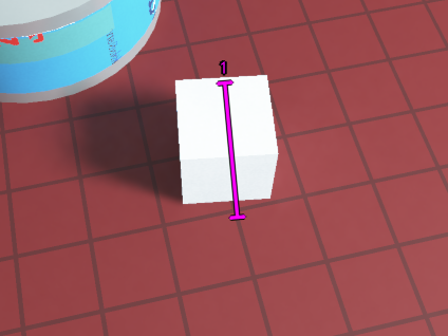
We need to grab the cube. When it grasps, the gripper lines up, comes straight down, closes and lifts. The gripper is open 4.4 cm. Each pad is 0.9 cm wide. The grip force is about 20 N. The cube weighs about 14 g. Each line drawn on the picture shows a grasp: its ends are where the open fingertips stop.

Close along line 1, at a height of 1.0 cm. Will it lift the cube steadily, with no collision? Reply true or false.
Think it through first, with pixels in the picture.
Open fingertips: (224, 83) and (237, 217)
Way in: clear.
The fingers overlap it by 1.5 cm from their tips.
Width at the pads: 2.4 cm
Once gripped, the pads press on it head-on.
Weight: about 14 g
Center of mass: (224, 141), 0.2 cm horizontally from the middle of where it's gripped
The pads can hold that.
Answer: true
